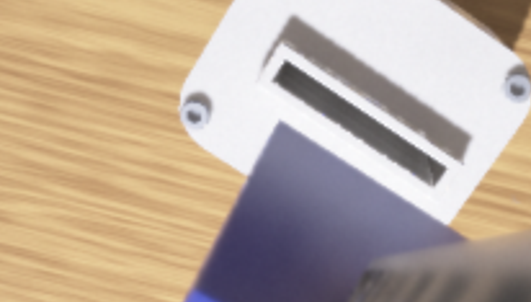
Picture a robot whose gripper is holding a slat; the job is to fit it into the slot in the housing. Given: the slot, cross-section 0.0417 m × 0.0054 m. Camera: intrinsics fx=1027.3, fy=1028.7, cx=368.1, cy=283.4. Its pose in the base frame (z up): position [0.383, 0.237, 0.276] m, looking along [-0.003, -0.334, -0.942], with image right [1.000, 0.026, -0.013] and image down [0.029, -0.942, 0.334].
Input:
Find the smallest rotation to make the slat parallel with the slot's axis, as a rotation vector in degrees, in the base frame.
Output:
[-1, 0, 0]
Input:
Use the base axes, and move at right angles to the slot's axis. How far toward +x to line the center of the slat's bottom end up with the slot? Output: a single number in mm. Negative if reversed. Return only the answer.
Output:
-3.2
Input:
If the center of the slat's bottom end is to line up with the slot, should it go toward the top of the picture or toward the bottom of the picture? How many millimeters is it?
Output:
up, 3.7 mm
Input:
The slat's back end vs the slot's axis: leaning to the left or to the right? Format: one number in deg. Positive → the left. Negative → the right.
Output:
0
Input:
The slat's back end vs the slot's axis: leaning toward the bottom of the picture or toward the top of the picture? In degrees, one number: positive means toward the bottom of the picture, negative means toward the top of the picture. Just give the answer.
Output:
1
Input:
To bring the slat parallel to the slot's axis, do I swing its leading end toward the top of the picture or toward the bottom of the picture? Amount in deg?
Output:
down, 1°
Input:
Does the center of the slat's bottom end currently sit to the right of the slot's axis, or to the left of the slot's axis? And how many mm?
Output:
right, 3.1 mm
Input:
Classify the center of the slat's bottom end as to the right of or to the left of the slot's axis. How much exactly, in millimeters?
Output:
right, 3.1 mm
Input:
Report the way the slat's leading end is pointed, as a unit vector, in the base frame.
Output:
[0.01, 0.02, -1.00]
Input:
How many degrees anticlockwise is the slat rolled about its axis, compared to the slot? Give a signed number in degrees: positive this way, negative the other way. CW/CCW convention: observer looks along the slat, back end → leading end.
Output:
1
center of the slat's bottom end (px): [374, 194]
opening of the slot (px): [361, 124]
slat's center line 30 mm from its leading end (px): [370, 249]
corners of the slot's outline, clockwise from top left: [285, 58], [448, 167], [433, 188], [271, 80]
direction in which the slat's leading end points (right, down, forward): [0.02, -0.35, 0.94]
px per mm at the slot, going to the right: 4.7
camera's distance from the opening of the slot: 22.2 cm
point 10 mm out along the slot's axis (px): [360, 134]
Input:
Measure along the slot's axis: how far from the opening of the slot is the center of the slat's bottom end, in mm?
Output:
Hard to tell from nearly end-on: roughly 27 to 50 mm. A look from the side would settle it.
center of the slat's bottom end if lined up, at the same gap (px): [356, 173]
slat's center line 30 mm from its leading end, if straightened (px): [372, 246]
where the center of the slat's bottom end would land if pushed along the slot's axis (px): [375, 142]
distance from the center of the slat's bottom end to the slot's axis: 4.9 mm
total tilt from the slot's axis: 1°
